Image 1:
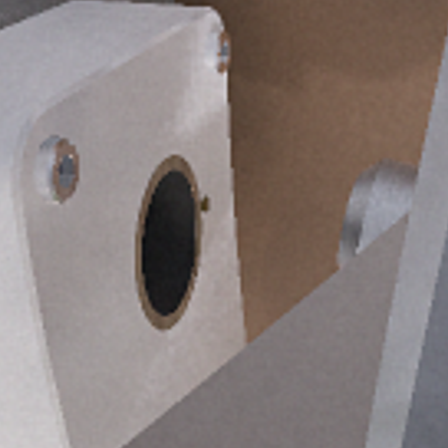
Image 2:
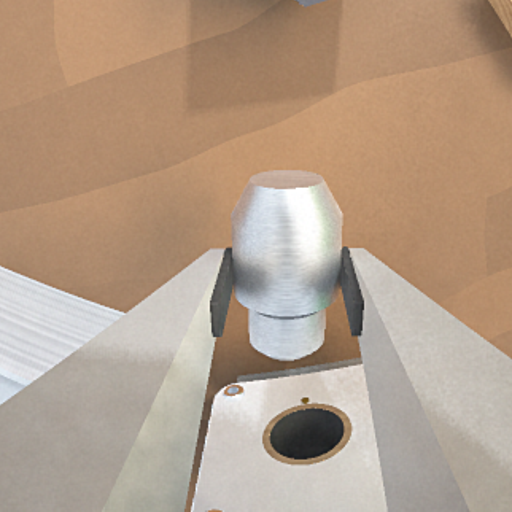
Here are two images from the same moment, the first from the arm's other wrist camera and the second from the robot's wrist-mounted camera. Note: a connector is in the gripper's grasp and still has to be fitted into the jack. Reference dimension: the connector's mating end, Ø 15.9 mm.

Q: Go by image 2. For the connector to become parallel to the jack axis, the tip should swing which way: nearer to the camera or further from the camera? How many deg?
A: 1° nearer
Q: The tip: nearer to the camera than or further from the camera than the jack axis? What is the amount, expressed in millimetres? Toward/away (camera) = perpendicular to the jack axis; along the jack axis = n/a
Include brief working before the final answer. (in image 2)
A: Image 2: tip at (286,345), jack at (306,432)
Image 1: tip at (350,219), jack at (170,242)
Let g be the gap along the axis, d the offset away from image 2's camera, and s the offset to the right in image 2
s ≈ 0.2 mm
In image 2 it looks 19.6 mm out along the axis: 0.71 g + 0.71 d = 19.6
In image 1 it looks 20.2 mm out along the axis: 0.93 g + 0.31 d + 0.22 s = 20.2
Solving: g = 18.7 mm, d = 8.9 mm
=> 8.9 mm further
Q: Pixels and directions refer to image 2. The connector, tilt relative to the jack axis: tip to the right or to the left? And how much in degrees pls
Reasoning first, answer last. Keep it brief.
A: Tip at (286,345)
30 mm back along its center line: (286,215)
If it were straight, that would be at (258,218)
The difference has a component of 28.3 px to the right
At about 5.23 px/mm, that's 28.3 / 5.23 = 5.4 mm
Its tail end leans asin(5.4 / 30) = 10° that way, so its tip points to the left
=> 10° left
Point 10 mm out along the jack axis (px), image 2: (299,400)
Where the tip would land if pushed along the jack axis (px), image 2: (301,407)
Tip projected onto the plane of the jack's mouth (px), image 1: (197,204)
